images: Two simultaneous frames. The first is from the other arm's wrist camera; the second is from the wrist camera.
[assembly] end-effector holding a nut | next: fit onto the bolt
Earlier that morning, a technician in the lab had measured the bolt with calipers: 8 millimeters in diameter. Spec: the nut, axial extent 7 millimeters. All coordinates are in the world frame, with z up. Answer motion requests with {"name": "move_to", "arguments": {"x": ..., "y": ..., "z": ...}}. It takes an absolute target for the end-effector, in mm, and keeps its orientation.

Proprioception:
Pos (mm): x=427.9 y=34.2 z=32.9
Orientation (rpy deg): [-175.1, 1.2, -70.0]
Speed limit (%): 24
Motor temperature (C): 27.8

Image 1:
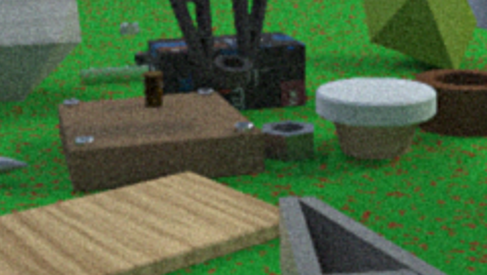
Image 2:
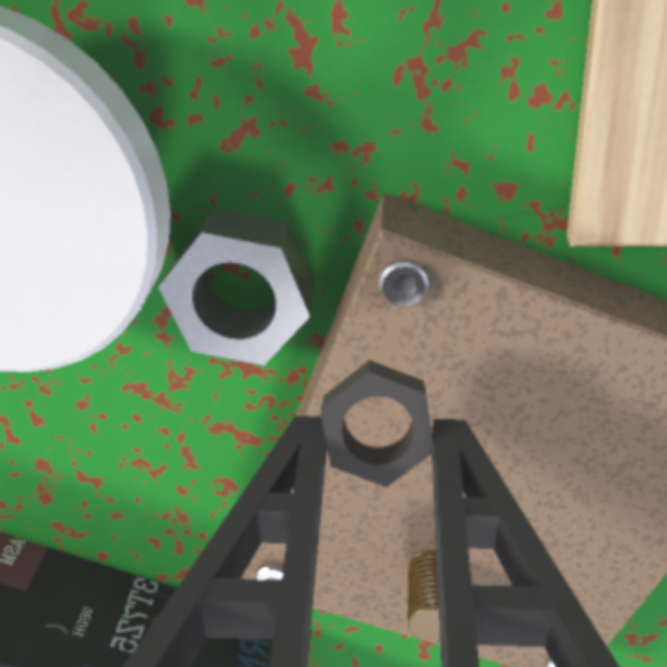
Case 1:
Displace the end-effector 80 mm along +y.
{"name": "move_to", "arguments": {"x": 427.9, "y": 114.2, "z": 32.9}}
